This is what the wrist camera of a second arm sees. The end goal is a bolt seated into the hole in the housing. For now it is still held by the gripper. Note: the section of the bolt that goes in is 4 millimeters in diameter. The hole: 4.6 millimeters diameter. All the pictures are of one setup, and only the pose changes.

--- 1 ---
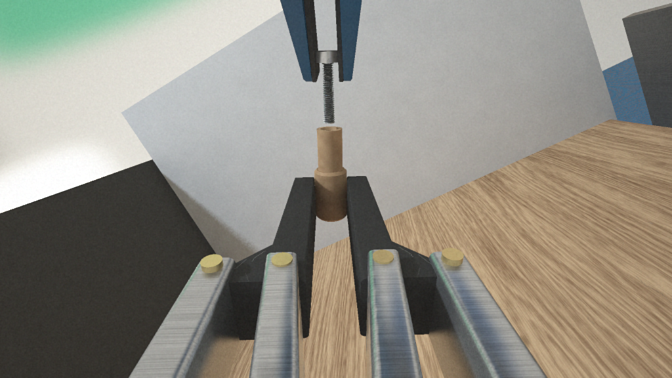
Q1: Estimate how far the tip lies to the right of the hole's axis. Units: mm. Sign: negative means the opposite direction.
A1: 0.0
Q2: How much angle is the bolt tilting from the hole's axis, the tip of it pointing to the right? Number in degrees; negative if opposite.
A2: 0
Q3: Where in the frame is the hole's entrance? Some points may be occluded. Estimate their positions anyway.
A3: (329, 128)
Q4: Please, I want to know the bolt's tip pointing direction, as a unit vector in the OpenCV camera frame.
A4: [0.02, 0.93, 0.36]

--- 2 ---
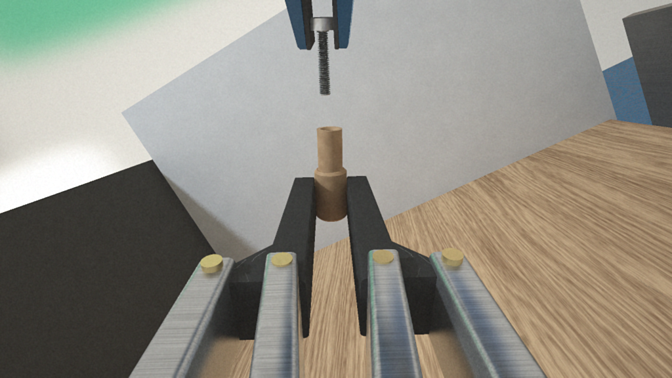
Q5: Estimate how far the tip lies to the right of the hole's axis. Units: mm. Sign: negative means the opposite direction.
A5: -1.2
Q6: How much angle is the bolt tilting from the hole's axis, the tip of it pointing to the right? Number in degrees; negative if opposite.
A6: 0
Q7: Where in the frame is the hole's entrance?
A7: (329, 128)
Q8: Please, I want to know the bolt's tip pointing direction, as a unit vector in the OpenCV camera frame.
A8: [0.02, 0.91, 0.42]

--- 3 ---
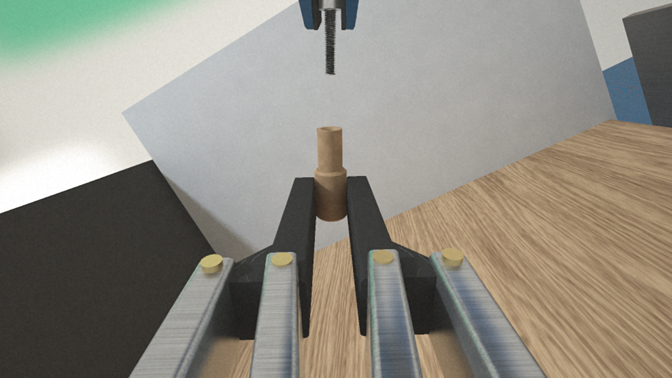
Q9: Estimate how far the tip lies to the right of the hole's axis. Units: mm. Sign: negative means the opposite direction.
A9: +0.6
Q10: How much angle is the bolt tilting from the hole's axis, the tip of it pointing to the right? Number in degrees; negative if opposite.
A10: -2
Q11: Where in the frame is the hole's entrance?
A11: (329, 128)
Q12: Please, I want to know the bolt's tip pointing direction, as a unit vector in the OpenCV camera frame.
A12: [-0.01, 0.94, 0.35]

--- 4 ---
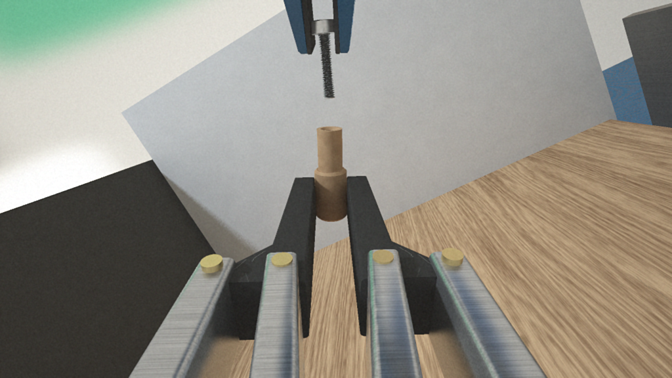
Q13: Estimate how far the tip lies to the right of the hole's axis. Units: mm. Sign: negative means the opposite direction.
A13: +0.2
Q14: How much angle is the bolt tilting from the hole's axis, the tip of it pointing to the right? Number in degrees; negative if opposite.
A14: +3
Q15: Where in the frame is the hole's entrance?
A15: (329, 128)
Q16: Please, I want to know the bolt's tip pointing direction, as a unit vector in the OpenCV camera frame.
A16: [0.08, 0.93, 0.35]

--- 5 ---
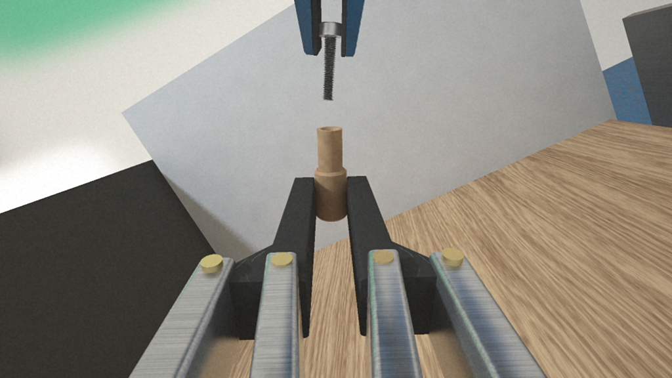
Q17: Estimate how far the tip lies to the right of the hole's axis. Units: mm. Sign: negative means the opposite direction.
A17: -0.3
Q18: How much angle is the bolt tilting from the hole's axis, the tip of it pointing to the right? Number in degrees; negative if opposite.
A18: -4
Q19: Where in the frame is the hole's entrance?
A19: (329, 128)
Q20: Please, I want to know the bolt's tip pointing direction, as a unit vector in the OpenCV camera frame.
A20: [-0.05, 0.96, 0.28]

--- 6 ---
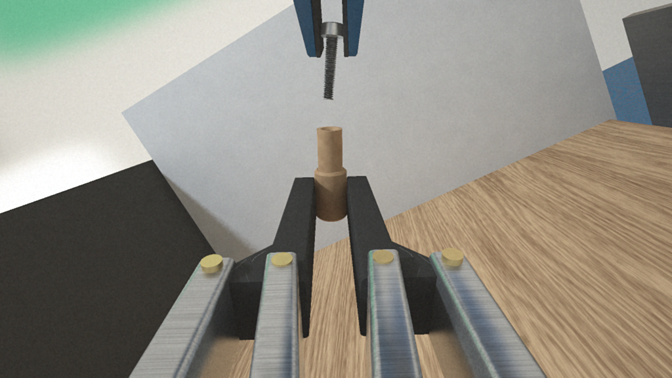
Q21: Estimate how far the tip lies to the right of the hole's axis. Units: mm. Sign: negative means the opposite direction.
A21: -0.3
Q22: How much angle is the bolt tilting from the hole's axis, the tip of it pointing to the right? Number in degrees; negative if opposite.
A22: -6
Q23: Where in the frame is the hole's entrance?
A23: (329, 128)
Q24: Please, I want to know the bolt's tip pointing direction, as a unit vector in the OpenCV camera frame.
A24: [-0.08, 0.97, 0.24]

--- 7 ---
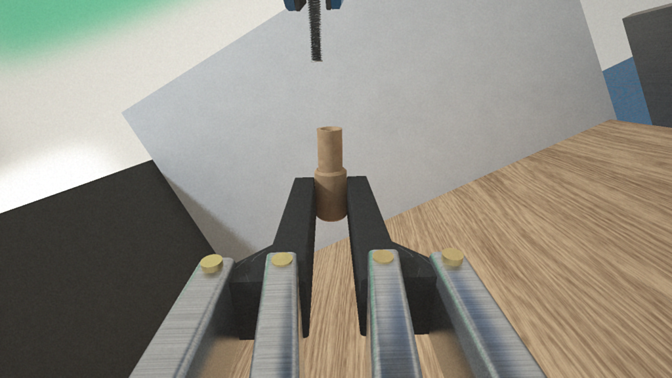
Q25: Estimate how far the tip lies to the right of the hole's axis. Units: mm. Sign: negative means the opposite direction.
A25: -3.5
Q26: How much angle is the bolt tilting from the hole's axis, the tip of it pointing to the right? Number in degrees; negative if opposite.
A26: 0
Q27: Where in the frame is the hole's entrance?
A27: (329, 128)
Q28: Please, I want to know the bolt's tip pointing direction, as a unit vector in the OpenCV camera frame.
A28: [0.02, 0.92, 0.39]
